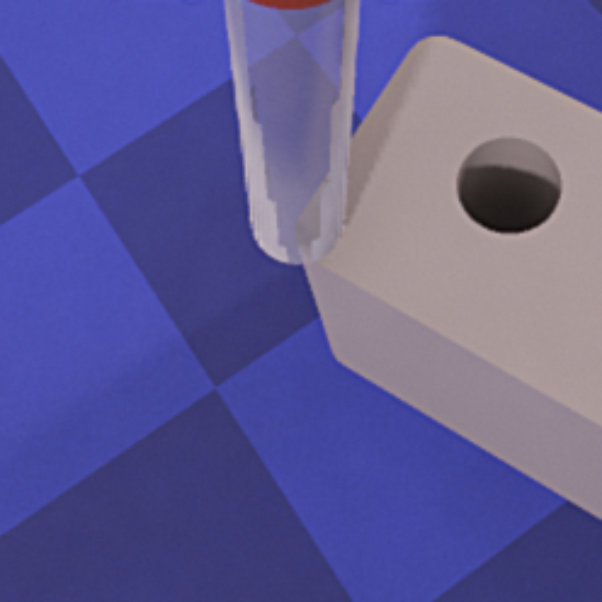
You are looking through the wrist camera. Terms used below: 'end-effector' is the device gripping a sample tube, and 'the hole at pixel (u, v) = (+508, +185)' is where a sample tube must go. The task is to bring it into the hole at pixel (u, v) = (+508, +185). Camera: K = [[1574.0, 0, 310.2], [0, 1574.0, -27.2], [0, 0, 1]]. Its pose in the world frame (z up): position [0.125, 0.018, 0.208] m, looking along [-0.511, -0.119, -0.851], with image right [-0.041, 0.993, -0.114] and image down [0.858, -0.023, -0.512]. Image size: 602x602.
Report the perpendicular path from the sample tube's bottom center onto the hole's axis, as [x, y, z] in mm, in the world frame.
[-5.6, 25.8, 0.0]

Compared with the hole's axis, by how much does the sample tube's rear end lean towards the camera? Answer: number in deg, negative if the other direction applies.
+6

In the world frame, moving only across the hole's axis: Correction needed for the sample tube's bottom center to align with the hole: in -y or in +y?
+y

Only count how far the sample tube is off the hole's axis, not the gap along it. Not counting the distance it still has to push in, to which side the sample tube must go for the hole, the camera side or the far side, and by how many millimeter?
To the far side, 1.3 mm.

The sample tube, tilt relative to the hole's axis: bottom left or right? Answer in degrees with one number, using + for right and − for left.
-6

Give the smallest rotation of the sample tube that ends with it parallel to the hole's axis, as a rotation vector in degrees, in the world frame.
[7, -5, 0]
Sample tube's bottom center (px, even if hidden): (297, 220)
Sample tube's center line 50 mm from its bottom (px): (294, 67)
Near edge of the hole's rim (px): (518, 233)
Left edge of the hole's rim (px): (457, 193)
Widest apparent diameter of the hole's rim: 106 px
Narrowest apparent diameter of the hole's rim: 97 px
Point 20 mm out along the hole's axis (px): (507, 114)
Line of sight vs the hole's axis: 23 deg
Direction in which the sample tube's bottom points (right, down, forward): [0.00, 0.43, 0.90]
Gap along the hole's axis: 2.6 mm
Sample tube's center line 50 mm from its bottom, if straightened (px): (234, 22)
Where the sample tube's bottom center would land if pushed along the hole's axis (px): (300, 228)
